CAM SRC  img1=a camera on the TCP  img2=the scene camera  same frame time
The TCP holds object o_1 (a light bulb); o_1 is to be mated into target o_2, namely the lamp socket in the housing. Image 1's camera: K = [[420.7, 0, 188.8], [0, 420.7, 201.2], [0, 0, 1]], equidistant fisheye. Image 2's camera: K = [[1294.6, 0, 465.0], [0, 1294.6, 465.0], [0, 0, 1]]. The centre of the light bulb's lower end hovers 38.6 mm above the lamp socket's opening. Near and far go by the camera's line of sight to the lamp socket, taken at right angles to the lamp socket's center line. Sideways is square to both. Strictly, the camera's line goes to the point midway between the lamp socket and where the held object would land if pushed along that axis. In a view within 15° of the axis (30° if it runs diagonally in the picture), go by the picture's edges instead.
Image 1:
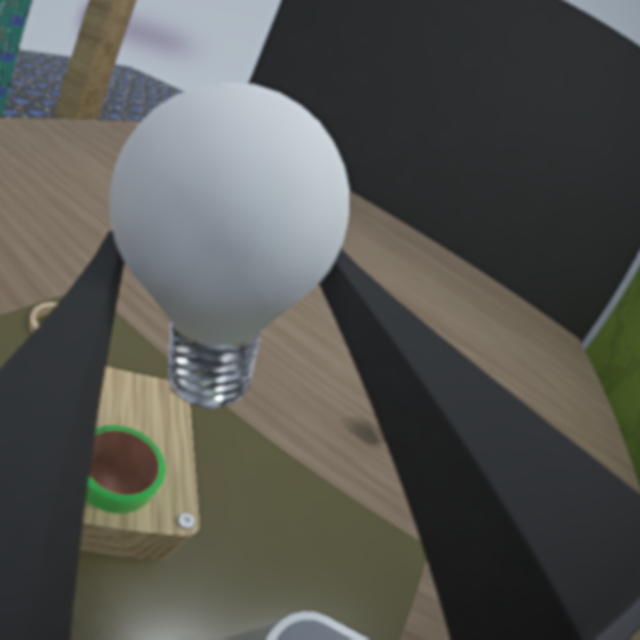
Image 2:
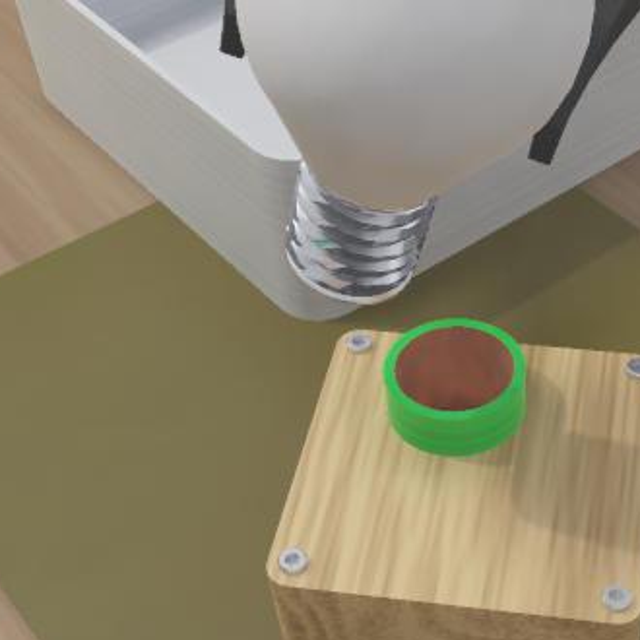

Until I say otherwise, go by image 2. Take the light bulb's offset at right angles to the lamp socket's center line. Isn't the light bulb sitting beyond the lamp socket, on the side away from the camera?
No

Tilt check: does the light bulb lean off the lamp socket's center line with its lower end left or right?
Left

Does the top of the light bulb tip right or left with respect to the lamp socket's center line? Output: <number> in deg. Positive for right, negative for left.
15

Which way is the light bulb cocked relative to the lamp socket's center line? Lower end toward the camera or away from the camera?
Away

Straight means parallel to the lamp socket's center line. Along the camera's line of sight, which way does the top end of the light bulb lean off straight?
Toward the camera
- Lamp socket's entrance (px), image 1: (121, 461)
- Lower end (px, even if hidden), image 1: (209, 379)
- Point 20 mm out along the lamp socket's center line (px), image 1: (137, 432)
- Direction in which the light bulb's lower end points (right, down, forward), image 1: [-0.06, 0.93, 0.37]
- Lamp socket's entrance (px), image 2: (454, 367)
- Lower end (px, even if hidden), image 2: (349, 258)
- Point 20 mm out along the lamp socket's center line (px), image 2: (451, 299)
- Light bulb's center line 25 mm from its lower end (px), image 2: (374, 161)
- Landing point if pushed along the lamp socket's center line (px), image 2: (366, 396)
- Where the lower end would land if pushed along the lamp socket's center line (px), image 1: (170, 443)

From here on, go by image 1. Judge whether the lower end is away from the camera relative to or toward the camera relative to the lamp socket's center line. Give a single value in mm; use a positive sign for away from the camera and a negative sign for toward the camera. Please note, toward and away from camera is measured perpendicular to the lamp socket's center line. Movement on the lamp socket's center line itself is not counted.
17

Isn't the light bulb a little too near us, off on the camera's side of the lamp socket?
No

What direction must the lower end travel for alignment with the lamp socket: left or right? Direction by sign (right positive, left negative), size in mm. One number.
-11

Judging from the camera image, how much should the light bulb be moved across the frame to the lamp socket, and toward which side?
11 mm toward the left
